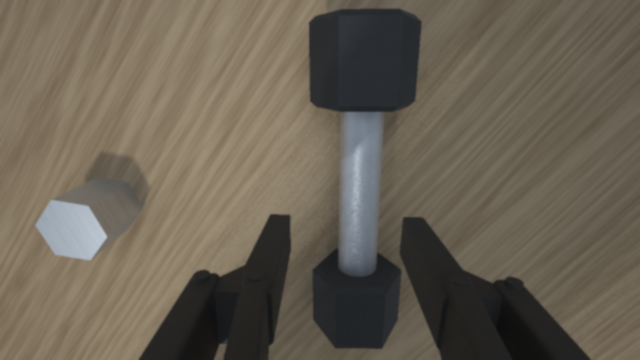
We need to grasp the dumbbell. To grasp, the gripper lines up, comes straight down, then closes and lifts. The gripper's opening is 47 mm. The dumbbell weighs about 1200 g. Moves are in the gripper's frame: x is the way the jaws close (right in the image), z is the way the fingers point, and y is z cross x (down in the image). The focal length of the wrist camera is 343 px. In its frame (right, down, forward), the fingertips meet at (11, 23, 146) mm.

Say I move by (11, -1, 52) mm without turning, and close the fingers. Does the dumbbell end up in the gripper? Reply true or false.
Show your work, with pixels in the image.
Open fingertips: (319, 190) and (402, 192)
Their height above the table: 32 mm
Way in: clear.
The fingers overlap it by 4 mm from their tips.
They meet a corner or a slope.
That's too steep for friction to hold.
Answer: false
